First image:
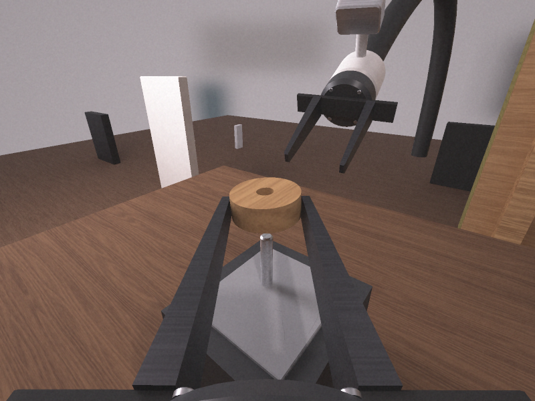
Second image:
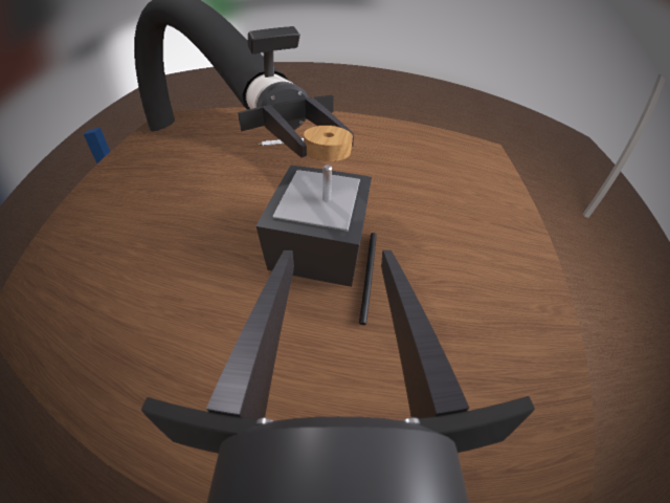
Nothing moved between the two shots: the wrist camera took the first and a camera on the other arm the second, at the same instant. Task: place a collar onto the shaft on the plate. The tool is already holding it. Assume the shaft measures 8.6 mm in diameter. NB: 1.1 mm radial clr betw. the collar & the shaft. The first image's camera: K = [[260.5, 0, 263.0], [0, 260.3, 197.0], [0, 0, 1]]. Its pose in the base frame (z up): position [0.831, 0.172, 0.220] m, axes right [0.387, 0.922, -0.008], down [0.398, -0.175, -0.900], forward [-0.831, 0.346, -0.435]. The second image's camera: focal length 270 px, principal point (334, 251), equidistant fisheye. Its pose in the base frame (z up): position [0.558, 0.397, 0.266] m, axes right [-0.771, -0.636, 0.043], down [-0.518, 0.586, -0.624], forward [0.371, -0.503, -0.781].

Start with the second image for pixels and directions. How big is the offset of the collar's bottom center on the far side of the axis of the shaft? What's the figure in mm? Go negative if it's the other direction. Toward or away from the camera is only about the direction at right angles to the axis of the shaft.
1.6

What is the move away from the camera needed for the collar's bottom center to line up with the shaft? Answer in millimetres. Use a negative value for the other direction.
-1.6

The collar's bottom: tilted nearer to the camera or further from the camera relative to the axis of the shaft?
nearer

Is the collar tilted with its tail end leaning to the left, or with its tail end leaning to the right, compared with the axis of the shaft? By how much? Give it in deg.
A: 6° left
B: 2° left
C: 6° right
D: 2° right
D

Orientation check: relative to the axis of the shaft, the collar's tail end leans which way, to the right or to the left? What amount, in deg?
right, 2°

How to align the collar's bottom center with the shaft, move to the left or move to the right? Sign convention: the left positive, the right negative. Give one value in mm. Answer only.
-0.9
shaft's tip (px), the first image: (266, 235)
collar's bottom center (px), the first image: (266, 214)
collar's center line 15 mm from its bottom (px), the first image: (265, 192)
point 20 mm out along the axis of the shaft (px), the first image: (266, 209)
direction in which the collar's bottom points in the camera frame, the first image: [0.06, 0.89, 0.45]
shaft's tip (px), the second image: (327, 166)
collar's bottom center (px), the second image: (327, 150)
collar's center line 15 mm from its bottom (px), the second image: (328, 135)
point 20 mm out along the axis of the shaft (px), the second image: (328, 148)
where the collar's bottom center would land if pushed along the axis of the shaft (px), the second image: (326, 165)
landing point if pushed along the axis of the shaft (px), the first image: (266, 237)

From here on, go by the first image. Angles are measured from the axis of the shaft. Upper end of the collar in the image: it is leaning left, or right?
left

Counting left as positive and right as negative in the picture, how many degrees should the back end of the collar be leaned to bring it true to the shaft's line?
-3°
